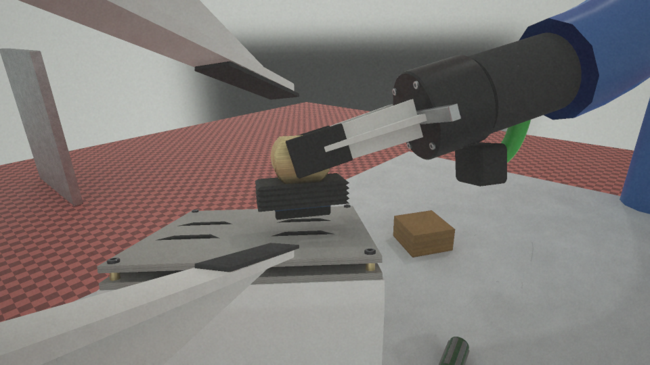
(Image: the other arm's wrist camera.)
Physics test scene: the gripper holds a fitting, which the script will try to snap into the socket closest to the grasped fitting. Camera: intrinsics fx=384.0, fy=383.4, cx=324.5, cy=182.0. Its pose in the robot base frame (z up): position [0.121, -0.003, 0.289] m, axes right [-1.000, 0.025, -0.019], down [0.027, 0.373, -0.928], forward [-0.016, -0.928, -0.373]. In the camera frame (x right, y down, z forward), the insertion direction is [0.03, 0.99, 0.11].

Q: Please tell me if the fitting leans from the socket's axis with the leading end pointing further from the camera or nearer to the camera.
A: further

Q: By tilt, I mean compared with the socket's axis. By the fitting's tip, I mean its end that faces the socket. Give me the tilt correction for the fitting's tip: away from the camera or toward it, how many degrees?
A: Toward the camera, 8°

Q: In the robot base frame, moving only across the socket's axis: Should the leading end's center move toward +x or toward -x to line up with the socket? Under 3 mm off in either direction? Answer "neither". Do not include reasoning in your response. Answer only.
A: neither

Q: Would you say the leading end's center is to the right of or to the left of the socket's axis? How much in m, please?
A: right, 0.0002 m

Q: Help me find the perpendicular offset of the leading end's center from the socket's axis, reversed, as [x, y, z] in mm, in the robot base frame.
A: [0.1, 2.5, 0.7]

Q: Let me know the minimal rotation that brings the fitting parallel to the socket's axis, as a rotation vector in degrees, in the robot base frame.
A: [8, 0, 0]

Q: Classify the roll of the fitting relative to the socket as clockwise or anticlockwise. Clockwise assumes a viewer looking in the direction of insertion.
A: anticlockwise

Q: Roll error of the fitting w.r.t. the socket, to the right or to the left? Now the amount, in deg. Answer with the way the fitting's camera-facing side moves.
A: right, 11°

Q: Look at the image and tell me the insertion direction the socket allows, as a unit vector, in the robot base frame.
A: [0.00, 0.27, -0.96]

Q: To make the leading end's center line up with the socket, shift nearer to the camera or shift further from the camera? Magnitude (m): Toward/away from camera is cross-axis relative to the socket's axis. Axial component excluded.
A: Unclear from this view: probably between 0.0090 m nearer and 0.0030 m further. I'd look again from closer, or from another side.
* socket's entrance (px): (302, 233)
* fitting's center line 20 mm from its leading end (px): (301, 186)
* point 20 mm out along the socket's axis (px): (301, 203)
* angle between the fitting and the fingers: 76°
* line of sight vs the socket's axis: 76°
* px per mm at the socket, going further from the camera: 0.4
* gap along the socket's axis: 0.0114 m
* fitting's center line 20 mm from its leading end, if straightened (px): (301, 185)
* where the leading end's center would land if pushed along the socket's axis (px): (303, 232)
